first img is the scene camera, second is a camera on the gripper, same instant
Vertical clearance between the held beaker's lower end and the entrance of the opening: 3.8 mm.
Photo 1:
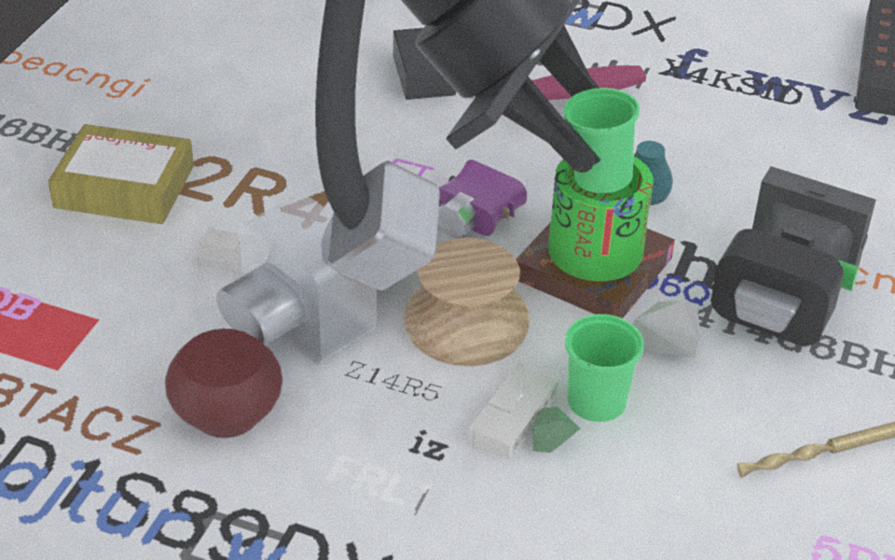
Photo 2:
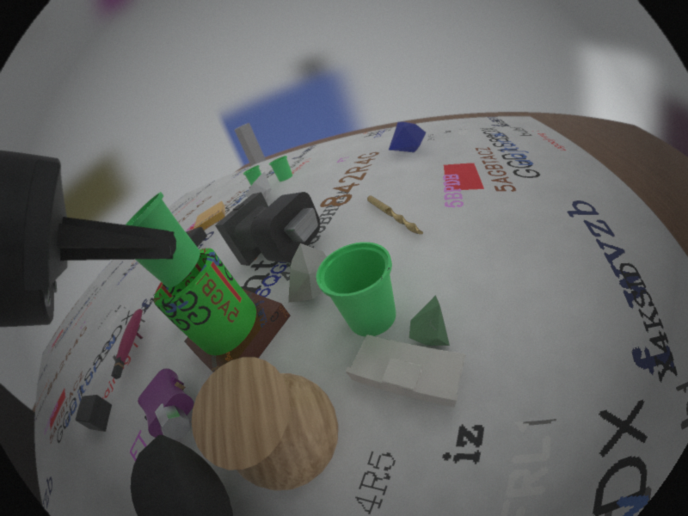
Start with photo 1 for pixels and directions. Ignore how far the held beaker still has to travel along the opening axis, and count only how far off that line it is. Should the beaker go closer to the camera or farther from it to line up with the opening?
Farther
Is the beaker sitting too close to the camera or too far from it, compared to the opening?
Too close
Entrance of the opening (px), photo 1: (603, 176)
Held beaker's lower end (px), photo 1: (603, 175)
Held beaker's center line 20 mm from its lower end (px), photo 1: (602, 133)
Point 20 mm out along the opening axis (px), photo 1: (608, 136)
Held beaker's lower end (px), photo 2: (182, 267)
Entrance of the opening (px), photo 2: (182, 274)
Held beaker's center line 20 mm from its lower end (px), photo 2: (152, 236)
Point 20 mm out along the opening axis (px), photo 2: (156, 241)
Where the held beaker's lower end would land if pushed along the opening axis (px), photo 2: (187, 273)
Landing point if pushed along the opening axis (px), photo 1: (602, 183)
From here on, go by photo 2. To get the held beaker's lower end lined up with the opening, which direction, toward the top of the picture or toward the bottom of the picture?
Down
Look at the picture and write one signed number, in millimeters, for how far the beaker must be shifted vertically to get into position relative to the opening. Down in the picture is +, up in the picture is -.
+2.2 mm
